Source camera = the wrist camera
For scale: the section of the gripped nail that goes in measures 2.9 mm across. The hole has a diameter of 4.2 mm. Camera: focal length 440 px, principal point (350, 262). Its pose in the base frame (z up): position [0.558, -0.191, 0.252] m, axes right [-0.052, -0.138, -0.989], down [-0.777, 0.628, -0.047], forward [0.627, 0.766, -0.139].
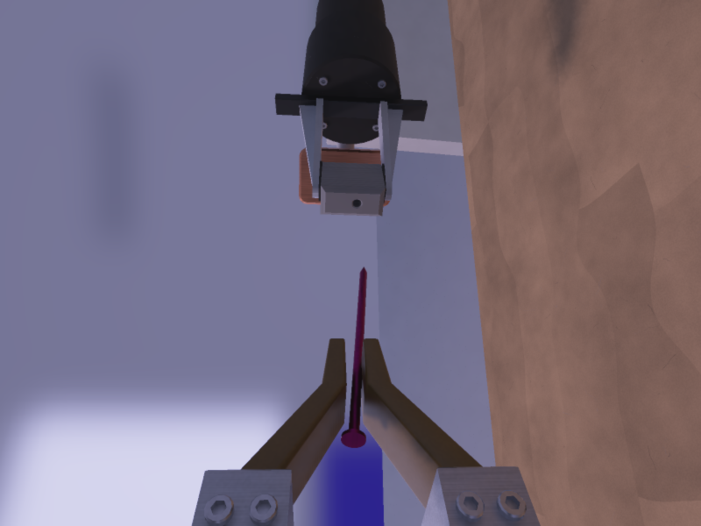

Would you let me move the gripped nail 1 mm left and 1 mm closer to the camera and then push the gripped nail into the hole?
Not yet. Swing the gripped nail's back end 4 degrees right and 4 degrees farther from the camera, pivoting on its tip. Then make that move, and guide it straight in.
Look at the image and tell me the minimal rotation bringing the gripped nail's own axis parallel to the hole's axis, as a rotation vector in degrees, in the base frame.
[1, -5, -3]
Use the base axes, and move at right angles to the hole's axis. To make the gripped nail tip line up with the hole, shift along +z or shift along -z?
+z
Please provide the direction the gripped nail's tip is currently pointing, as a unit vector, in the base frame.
[0.94, 0.29, -0.15]
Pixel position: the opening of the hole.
(357, 203)
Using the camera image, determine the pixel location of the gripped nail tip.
(363, 267)
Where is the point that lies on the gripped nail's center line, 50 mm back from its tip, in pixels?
(358, 358)
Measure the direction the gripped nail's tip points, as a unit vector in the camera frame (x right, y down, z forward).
[0.06, -0.54, 0.84]
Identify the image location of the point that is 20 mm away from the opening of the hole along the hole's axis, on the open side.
(358, 225)
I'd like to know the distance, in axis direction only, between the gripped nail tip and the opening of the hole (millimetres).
51 mm
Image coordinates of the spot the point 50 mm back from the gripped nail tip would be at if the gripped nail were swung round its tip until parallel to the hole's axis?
(370, 365)
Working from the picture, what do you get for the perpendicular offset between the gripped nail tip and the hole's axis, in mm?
1 mm
